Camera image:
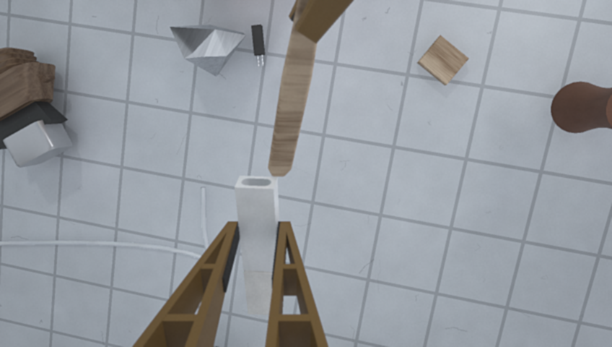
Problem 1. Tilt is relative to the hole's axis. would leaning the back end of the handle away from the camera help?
yes
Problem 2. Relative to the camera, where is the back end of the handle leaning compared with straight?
Toward the camera
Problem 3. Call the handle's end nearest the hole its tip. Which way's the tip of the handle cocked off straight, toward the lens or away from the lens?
Away
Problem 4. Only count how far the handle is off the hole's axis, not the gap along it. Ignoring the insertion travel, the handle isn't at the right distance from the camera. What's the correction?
Bring it closer to the camera.
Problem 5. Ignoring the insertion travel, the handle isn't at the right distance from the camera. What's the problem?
It's too far from the camera.
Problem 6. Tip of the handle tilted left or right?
Left
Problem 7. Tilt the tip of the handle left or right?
Right
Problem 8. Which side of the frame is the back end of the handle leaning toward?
Right
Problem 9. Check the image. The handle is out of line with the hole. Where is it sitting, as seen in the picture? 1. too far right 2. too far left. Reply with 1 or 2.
1
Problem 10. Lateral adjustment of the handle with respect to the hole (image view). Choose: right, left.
Left
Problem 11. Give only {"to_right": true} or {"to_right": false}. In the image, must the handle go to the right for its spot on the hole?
{"to_right": false}
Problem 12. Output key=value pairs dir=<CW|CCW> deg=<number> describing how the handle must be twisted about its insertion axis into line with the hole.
dir=CW deg=15
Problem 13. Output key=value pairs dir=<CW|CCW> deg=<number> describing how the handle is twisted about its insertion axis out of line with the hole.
dir=CCW deg=15
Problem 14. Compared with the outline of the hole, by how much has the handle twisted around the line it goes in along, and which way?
Anticlockwise, 15°.
